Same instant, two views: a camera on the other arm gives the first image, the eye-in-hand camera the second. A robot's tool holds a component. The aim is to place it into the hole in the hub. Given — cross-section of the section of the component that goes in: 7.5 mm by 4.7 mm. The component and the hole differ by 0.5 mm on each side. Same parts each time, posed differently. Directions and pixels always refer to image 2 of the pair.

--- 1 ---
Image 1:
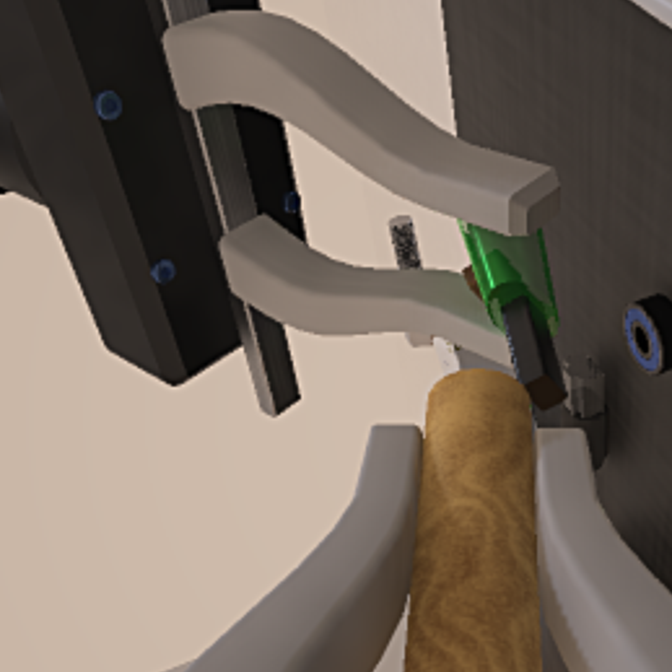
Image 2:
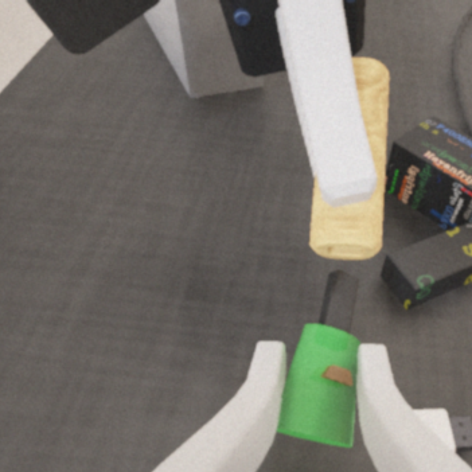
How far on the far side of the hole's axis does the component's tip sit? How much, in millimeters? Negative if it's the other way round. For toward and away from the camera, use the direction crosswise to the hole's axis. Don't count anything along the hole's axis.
9.3

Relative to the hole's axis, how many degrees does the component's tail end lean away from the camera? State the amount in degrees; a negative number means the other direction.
-9
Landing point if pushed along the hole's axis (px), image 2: (344, 263)

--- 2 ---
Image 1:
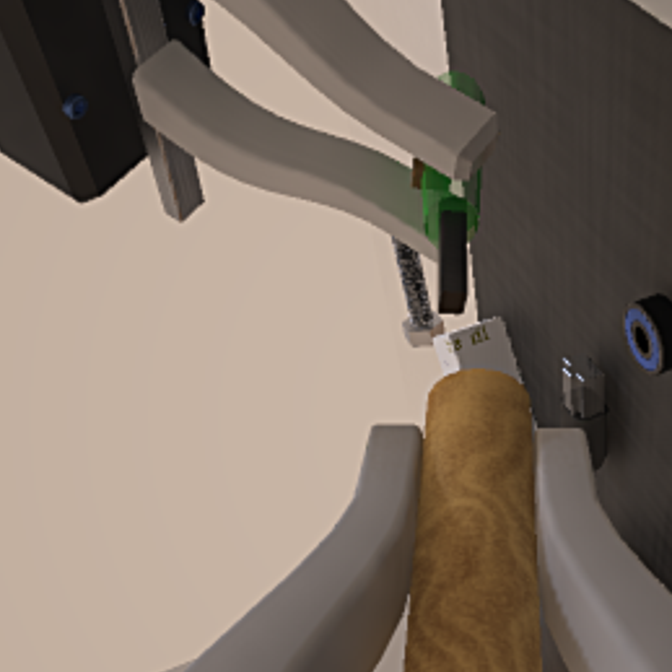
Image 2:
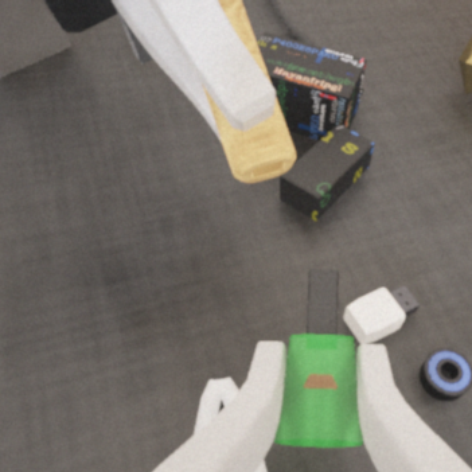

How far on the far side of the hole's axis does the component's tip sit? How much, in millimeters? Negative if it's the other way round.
-4.0

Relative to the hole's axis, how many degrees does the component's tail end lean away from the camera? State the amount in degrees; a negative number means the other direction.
-6
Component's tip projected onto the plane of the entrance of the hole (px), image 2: (283, 158)

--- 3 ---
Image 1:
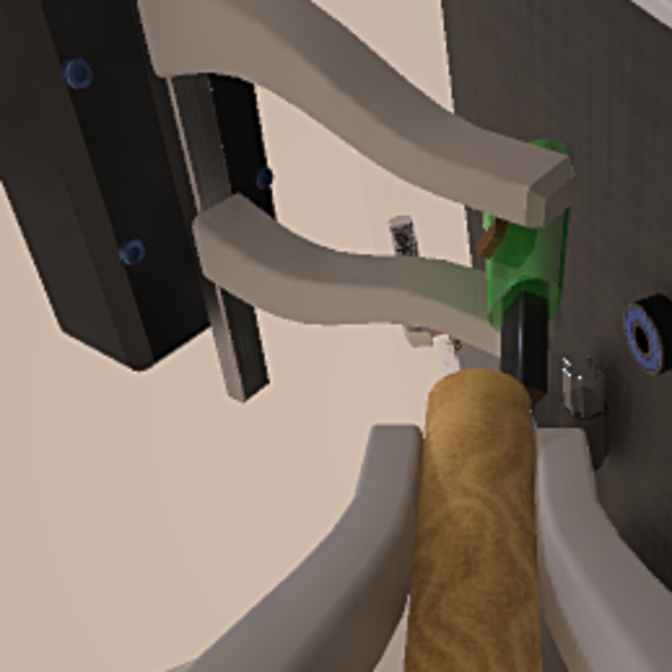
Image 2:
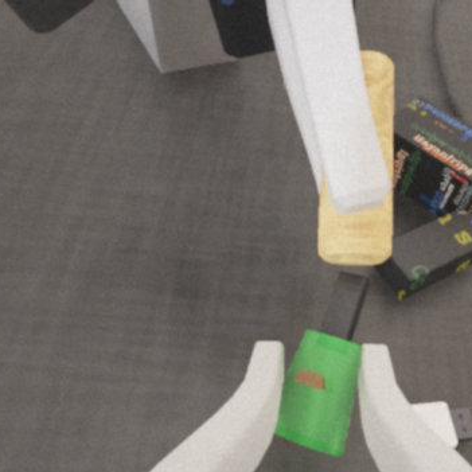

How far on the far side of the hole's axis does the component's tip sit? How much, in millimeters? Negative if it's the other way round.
6.3

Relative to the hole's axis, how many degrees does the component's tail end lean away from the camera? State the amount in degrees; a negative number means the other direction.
0
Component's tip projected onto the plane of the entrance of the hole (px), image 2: (355, 265)

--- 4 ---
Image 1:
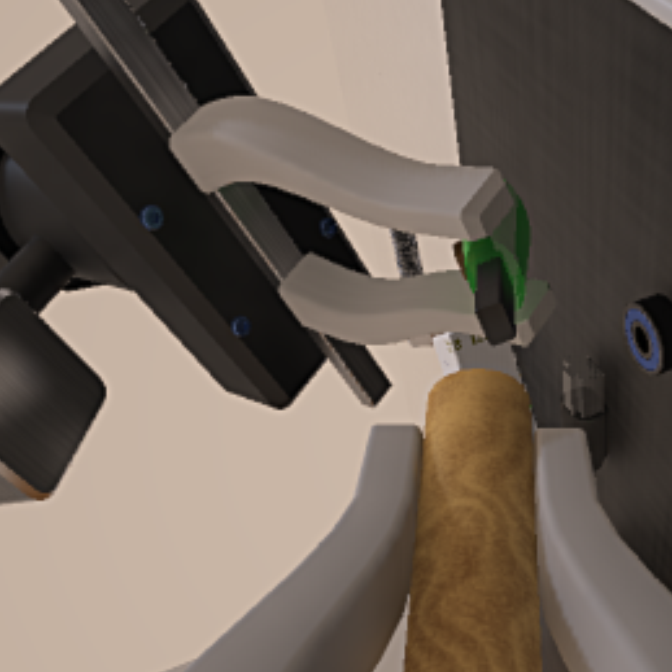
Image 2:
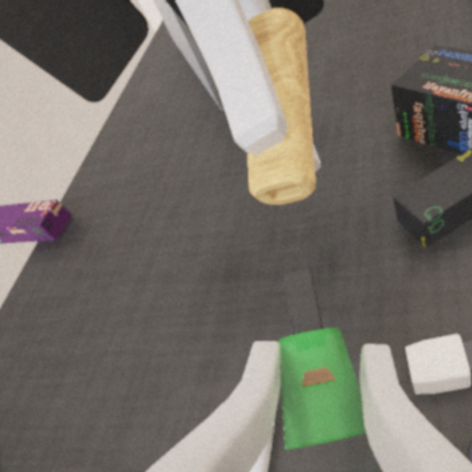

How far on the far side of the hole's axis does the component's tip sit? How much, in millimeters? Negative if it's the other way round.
1.7

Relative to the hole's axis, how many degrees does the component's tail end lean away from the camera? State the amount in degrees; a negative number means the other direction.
-3
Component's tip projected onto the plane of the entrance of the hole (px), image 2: (292, 195)

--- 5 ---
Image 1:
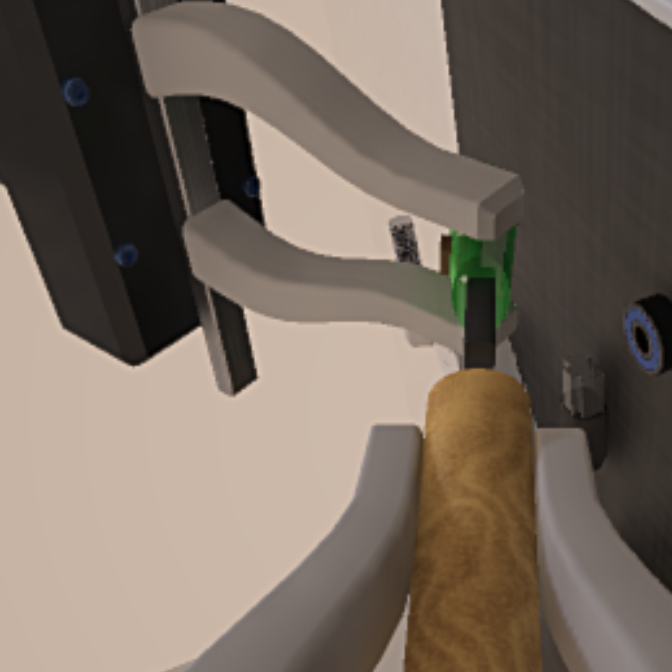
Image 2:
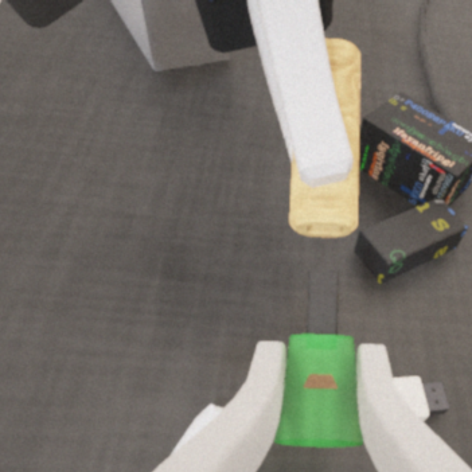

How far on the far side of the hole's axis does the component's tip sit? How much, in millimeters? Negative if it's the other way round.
0.0

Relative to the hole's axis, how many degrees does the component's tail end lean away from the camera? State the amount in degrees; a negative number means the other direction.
0
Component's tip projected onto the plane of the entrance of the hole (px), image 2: (324, 229)
